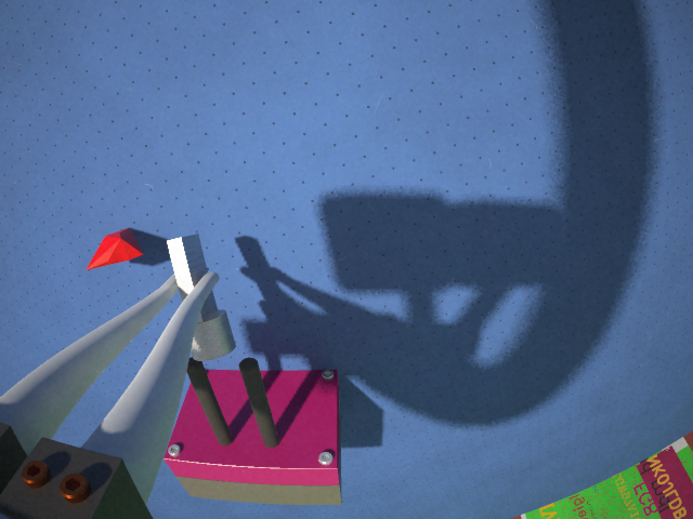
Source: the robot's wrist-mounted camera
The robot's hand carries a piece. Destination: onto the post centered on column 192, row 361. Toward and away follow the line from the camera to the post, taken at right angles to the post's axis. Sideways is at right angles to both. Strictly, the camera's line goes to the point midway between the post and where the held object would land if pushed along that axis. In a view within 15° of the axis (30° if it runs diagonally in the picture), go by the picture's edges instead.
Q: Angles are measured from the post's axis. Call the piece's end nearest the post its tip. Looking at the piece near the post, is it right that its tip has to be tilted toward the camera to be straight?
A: No
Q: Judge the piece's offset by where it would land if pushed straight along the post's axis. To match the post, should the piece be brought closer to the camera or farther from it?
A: Farther
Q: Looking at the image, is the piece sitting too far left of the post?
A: No
